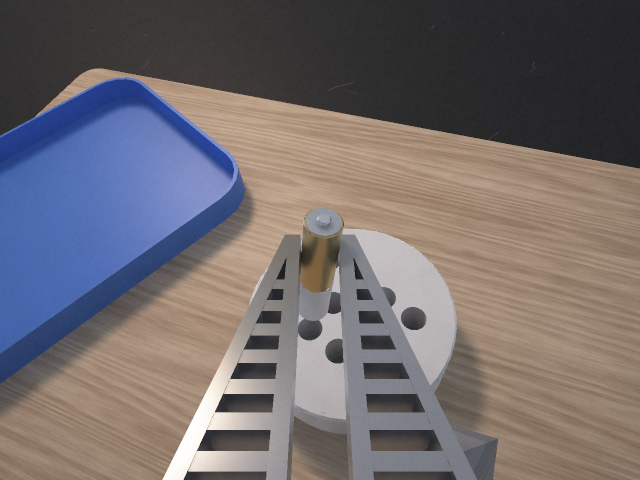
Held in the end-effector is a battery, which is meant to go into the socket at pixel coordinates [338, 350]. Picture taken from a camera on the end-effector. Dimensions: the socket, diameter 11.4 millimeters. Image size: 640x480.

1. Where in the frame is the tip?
[312, 307]

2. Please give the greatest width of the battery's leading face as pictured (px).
30 px

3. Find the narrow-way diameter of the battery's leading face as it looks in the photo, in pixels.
26 px

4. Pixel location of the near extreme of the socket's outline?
[340, 363]

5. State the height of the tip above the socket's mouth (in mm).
53.7 mm

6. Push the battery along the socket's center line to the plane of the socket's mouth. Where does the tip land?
[325, 362]

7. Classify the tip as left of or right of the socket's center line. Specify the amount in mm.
left, 6.3 mm

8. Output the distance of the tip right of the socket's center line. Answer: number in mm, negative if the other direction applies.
-6.3

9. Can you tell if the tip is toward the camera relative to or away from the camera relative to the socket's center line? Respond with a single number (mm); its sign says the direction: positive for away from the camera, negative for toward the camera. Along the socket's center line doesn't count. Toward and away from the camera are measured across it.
-4.1

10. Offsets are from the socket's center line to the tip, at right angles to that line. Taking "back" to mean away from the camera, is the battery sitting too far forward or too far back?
too far forward

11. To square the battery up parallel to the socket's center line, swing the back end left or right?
left

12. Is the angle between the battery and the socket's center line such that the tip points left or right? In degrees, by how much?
left, 10°

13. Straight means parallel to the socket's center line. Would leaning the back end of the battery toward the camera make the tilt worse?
No

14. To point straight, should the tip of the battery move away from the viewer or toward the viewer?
away
